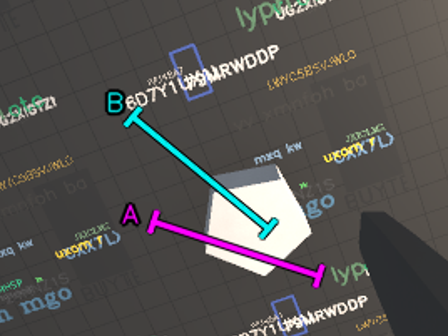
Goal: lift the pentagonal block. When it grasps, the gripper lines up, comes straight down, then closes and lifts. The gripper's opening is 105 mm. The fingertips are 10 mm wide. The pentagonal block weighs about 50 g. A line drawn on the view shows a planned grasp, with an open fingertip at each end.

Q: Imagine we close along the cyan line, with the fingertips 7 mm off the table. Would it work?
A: No
